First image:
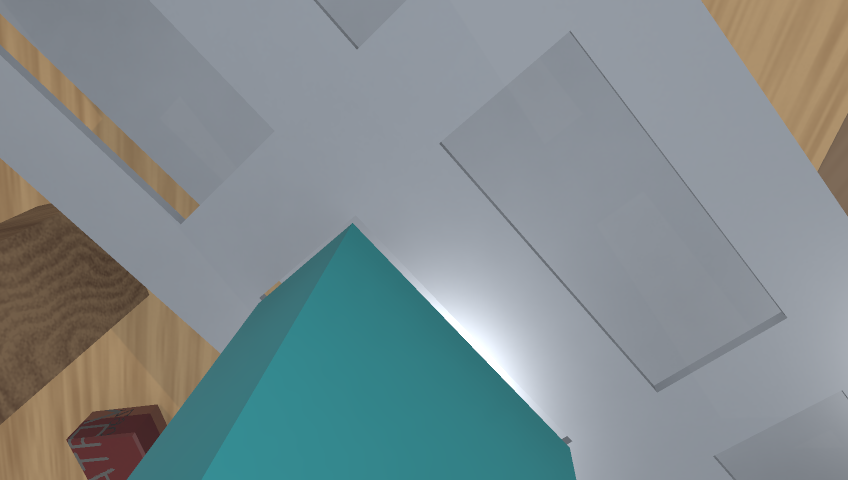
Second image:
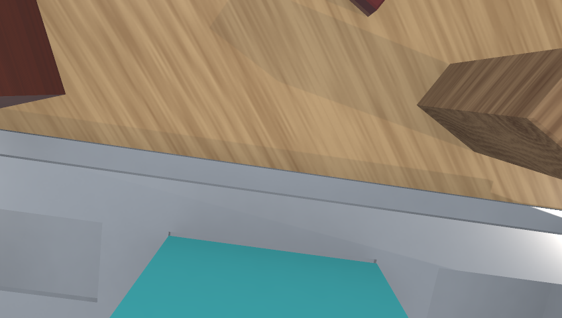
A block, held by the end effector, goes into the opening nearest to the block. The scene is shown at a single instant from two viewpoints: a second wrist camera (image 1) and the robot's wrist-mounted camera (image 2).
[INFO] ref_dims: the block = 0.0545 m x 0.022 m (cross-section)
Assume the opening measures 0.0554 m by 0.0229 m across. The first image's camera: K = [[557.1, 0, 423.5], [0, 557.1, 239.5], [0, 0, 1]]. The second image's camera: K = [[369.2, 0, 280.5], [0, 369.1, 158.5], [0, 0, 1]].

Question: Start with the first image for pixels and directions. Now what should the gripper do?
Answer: It's lined up and straight, so slide it straight in.
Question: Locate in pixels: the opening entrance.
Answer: (420, 371)
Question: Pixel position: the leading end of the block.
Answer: (419, 375)
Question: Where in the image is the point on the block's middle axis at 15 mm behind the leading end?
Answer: (408, 438)
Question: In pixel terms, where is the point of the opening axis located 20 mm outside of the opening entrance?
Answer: (406, 458)
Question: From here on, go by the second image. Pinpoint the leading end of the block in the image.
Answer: (268, 287)
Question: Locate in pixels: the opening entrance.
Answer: (267, 285)
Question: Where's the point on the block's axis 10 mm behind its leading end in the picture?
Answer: (267, 309)
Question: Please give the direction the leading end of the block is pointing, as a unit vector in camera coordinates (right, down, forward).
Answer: [-0.02, -0.19, 0.98]
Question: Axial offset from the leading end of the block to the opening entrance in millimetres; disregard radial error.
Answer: 1 mm
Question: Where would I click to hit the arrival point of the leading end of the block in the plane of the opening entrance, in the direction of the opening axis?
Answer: (268, 284)
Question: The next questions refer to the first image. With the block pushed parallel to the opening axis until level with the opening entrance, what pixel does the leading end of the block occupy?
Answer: (419, 371)
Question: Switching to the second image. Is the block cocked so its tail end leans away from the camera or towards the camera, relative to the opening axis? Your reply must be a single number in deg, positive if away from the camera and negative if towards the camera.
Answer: 0
